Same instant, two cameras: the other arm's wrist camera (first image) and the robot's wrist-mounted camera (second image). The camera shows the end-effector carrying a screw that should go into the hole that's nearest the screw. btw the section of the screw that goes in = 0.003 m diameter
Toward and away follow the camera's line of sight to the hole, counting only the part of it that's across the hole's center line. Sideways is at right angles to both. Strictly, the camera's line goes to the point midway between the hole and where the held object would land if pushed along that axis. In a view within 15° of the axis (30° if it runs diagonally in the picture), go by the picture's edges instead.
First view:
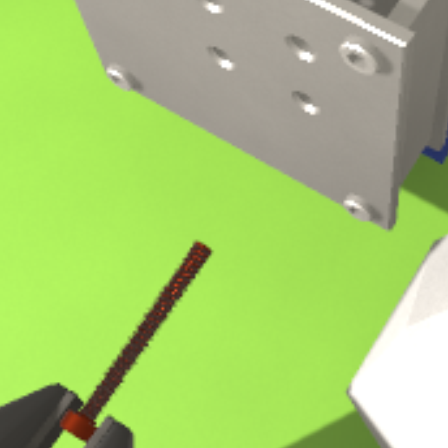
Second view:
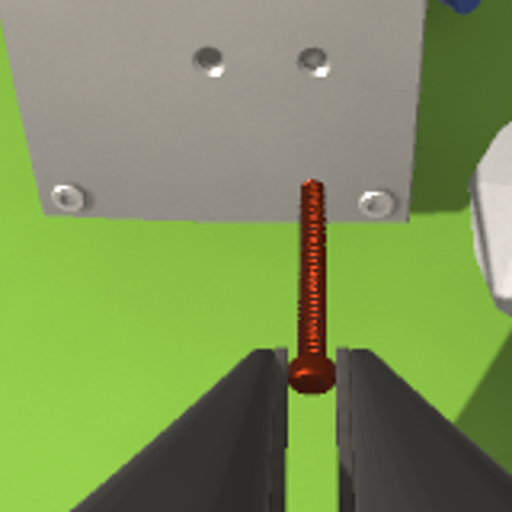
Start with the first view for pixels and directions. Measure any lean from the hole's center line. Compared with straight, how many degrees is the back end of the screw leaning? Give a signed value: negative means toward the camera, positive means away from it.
+4°
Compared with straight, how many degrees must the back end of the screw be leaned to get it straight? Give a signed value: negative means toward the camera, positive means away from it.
-4°
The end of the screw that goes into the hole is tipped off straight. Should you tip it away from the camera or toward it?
away
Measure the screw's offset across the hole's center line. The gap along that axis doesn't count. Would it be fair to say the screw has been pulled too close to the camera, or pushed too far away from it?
pushed
